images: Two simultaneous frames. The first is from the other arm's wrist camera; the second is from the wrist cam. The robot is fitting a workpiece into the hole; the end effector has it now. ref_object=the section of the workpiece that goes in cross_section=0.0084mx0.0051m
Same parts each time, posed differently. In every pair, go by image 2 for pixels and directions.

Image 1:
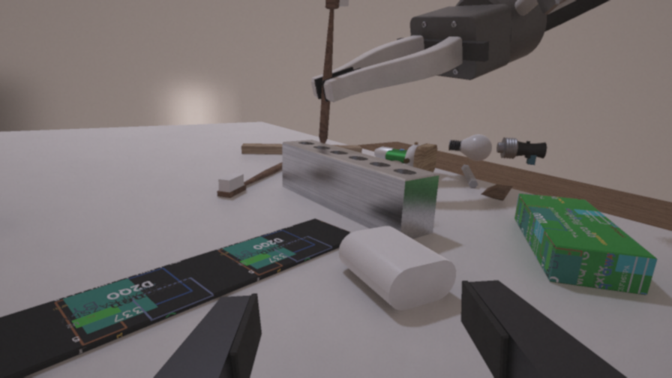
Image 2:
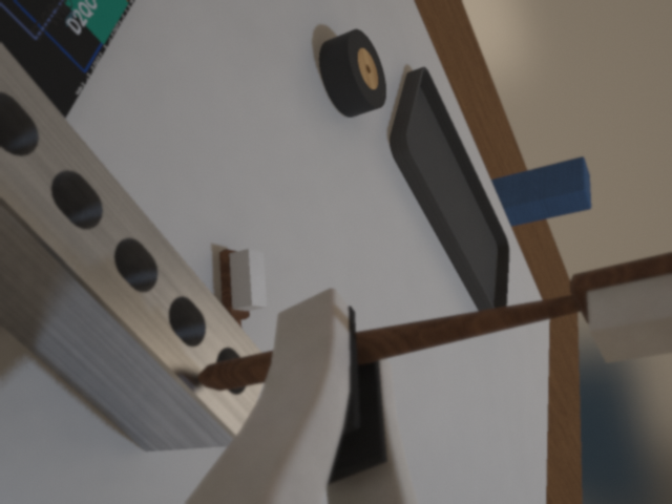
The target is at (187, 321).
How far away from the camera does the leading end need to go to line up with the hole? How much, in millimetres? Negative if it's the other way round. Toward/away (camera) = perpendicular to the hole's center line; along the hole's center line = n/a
-2.2
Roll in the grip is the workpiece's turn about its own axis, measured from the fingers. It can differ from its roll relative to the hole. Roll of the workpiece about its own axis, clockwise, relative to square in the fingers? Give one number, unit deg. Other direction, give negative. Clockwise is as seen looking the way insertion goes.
-4
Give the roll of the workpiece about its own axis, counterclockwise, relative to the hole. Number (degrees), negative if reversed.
1
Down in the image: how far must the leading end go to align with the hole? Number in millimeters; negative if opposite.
-15.6
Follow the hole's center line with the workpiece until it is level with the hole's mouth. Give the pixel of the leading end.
(201, 380)

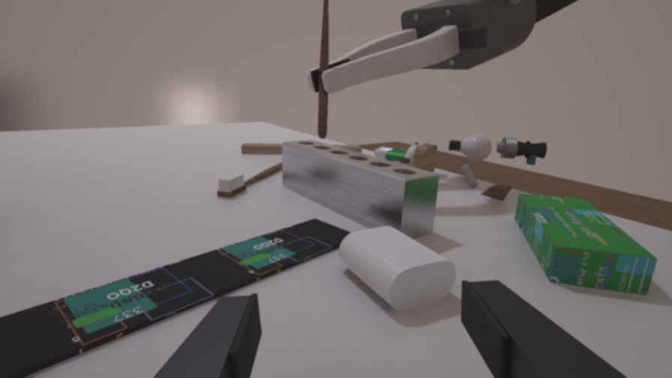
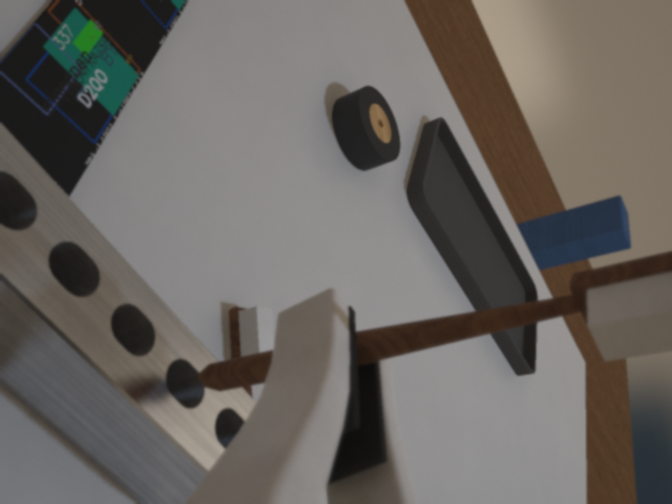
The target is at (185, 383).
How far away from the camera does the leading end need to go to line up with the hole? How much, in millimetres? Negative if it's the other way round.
0.0
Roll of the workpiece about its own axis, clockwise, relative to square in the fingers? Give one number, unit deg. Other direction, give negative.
0
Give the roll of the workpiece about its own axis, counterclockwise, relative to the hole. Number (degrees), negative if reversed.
0
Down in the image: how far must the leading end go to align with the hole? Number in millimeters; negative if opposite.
0.0
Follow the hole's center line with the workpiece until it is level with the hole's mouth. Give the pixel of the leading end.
(185, 383)
